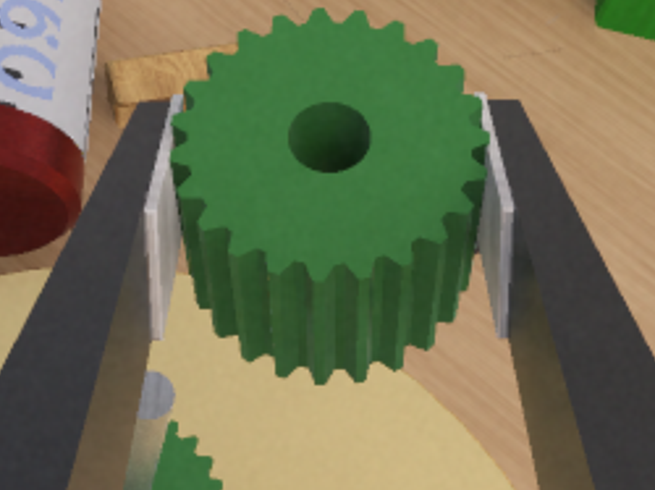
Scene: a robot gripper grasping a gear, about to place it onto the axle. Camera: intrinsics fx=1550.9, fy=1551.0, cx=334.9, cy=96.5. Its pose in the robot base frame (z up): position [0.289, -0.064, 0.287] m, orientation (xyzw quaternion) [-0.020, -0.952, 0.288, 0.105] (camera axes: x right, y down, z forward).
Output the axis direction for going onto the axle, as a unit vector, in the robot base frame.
[0.00, 0.00, -1.00]

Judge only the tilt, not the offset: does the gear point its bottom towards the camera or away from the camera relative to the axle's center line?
away

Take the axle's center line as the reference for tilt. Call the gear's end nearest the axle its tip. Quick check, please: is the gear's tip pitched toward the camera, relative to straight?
No

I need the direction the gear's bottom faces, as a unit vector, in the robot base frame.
[-0.19, 0.01, -0.98]

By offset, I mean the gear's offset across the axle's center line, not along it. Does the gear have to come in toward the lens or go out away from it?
in

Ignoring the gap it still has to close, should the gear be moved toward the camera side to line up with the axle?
Yes

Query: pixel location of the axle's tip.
(148, 394)

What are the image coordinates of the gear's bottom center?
(330, 252)

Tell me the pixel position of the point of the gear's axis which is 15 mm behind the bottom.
(329, 177)

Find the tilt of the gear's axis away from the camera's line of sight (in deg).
28

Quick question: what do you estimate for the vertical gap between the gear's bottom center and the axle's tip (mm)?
39.1

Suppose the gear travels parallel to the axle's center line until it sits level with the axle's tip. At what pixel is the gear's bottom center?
(270, 403)

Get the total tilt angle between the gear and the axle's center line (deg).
11
